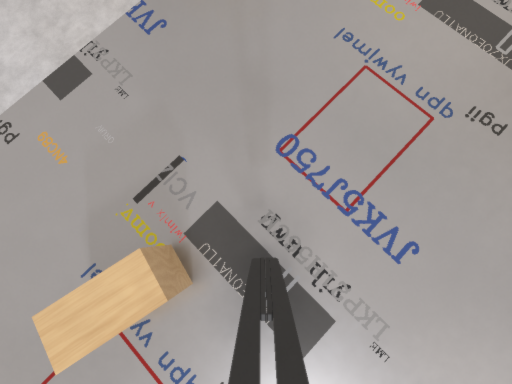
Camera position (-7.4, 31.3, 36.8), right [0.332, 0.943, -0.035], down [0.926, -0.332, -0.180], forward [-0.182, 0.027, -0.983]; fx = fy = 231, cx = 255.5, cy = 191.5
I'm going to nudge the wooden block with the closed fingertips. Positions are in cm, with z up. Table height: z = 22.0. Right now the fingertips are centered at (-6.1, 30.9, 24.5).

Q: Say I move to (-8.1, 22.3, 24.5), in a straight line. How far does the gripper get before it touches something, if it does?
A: About 3.9 cm
